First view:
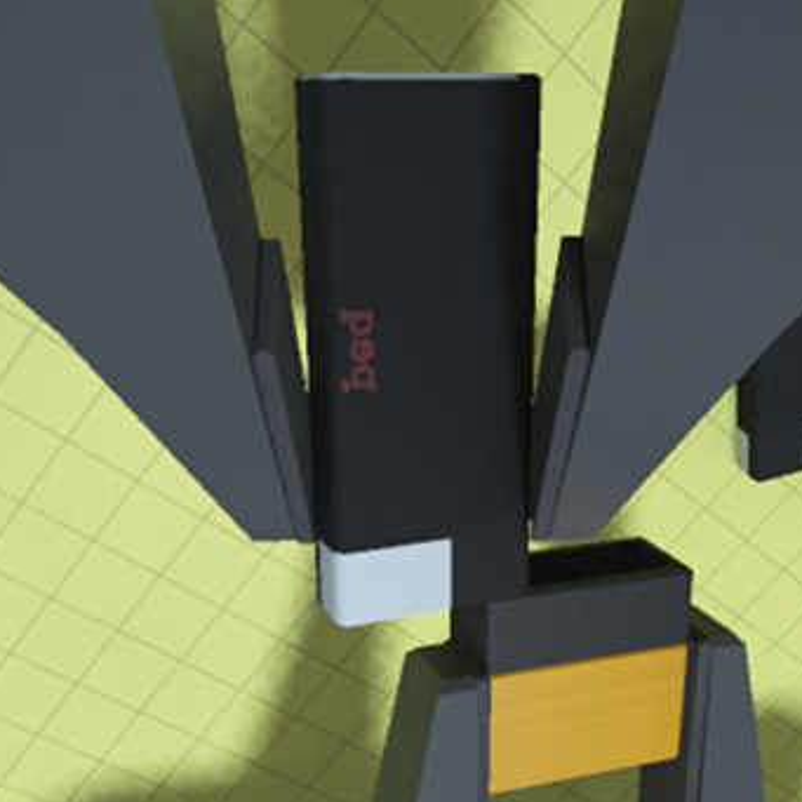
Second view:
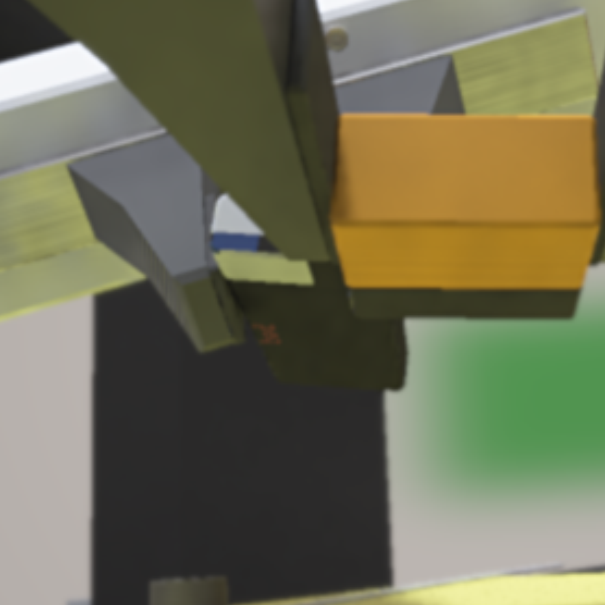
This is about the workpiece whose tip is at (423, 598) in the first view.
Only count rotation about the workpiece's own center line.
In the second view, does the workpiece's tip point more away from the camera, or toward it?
Toward
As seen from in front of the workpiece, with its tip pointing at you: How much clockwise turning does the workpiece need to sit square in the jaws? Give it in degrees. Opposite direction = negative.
-22.8
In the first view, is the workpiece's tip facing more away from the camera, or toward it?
Away
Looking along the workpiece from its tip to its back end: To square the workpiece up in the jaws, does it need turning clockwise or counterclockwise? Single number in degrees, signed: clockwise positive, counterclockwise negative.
-22.8
